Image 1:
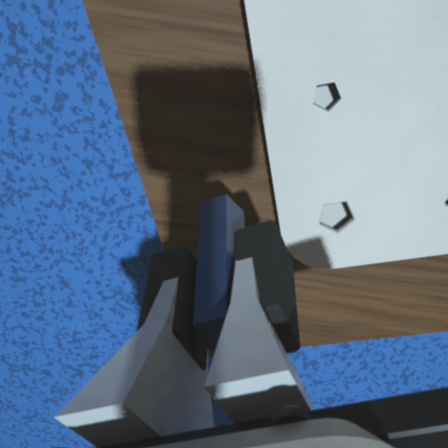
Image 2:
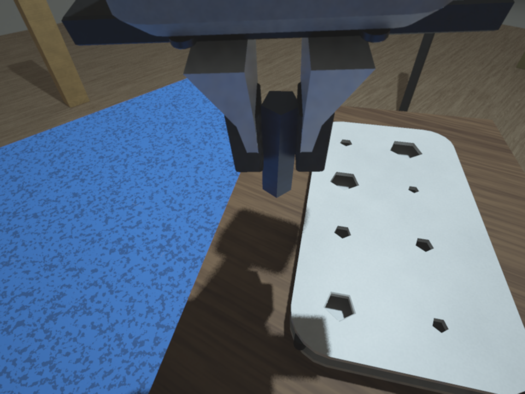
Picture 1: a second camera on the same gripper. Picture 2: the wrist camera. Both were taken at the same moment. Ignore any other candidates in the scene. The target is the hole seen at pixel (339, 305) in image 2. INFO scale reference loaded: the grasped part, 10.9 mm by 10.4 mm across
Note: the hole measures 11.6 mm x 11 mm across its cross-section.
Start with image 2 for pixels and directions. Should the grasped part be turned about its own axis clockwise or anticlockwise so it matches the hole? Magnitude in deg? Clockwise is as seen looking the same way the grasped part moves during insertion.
10° clockwise
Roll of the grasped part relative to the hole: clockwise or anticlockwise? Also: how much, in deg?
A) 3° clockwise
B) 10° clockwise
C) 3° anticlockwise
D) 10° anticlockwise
D
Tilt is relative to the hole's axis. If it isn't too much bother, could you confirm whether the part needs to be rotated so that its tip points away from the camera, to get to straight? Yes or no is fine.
No
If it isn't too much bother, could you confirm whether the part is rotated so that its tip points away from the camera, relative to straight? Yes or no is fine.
Yes
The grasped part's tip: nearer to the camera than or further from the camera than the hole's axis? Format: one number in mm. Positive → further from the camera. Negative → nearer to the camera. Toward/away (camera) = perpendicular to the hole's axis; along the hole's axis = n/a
23.9
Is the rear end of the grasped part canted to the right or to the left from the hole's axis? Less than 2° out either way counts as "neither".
right
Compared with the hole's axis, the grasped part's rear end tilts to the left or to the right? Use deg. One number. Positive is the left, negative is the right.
-3
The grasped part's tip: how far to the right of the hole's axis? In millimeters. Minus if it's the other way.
-31.3
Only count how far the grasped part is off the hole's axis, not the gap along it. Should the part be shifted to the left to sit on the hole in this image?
No
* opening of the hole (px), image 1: (336, 217)
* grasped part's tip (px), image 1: (220, 213)
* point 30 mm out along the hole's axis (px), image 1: (348, 265)
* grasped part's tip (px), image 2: (276, 185)
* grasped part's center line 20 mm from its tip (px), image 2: (278, 149)
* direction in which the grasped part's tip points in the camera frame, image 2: [0.01, 0.57, 0.82]
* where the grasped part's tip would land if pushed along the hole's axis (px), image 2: (274, 243)
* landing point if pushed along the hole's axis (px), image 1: (230, 160)
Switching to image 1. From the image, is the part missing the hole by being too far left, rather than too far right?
Yes
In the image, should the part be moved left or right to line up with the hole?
Right
